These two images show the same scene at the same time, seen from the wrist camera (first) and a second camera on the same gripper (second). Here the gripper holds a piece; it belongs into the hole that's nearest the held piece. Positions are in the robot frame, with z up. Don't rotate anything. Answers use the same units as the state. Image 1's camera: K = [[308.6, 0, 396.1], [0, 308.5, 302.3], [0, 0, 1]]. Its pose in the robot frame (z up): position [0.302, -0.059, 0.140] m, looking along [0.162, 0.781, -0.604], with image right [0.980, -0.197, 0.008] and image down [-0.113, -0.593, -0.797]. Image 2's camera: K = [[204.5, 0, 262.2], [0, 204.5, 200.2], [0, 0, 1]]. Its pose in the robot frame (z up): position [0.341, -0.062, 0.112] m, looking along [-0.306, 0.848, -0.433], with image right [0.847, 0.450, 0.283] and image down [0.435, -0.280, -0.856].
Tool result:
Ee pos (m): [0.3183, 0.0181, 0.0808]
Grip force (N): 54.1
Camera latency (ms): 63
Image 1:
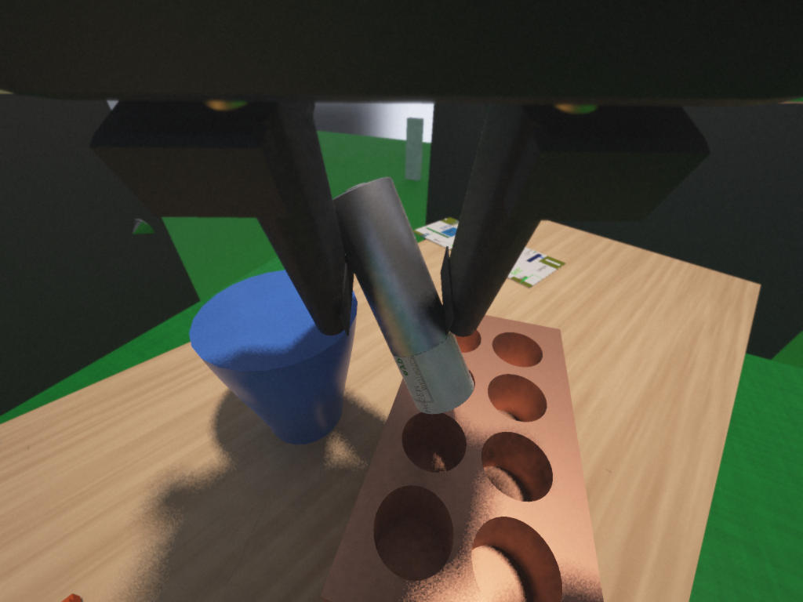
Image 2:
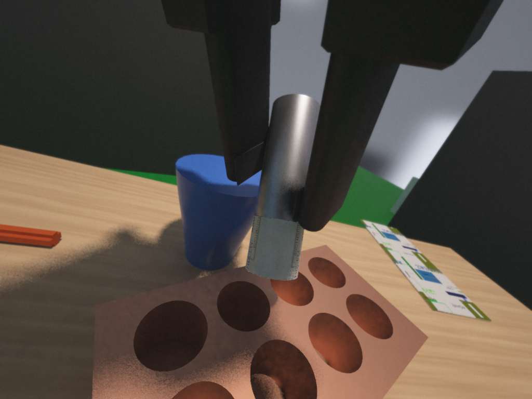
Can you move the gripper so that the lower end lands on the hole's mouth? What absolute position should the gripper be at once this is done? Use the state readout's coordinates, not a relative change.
[0.3141, 0.0118, 0.0644]

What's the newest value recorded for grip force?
54.1 N
